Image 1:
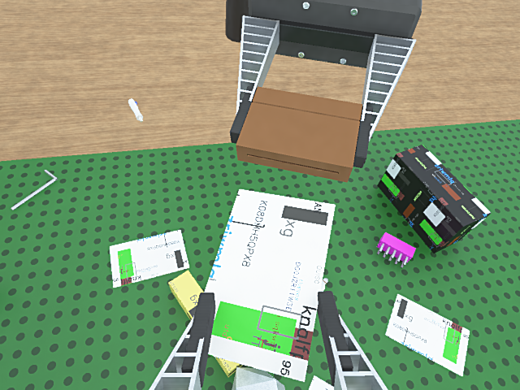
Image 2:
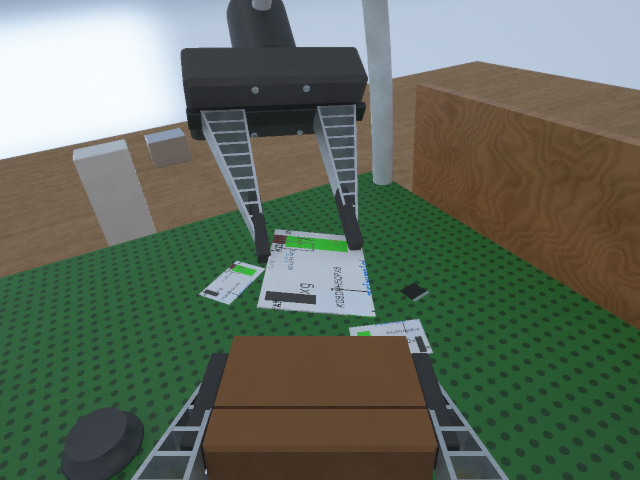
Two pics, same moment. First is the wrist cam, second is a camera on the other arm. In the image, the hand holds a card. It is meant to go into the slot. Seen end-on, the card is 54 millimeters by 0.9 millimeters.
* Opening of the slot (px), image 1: (292,163)
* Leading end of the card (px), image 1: (285,196)
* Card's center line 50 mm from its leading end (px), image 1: (263,284)
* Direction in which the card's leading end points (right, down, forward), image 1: [0.25, -0.84, 0.48]
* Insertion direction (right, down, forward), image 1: [0.25, -0.84, 0.48]
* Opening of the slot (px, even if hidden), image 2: (319,351)
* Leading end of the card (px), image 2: (316,312)
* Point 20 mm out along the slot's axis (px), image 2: (319,321)
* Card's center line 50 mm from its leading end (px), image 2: (317,260)
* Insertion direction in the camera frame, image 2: [0.00, 0.43, -0.90]
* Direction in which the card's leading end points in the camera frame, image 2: [0.00, 0.43, -0.90]
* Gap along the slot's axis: 24.0 mm
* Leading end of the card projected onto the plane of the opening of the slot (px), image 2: (316,347)
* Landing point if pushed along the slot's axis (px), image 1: (294,162)
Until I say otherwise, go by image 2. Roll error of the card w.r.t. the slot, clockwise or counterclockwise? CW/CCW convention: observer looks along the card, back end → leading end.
Counterclockwise
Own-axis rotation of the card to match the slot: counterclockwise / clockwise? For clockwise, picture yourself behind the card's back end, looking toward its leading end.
Clockwise
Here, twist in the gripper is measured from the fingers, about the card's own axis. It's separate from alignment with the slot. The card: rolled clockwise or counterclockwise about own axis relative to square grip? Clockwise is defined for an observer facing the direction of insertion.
Counterclockwise
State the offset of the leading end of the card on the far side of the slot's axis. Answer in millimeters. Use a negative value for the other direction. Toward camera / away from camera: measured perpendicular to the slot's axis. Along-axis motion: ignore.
-2.1
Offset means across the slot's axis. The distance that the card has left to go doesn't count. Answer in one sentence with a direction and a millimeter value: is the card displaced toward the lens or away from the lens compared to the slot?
It is displaced 2.1 mm toward the lens.
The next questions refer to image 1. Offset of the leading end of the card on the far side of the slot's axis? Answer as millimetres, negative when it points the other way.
-2.2
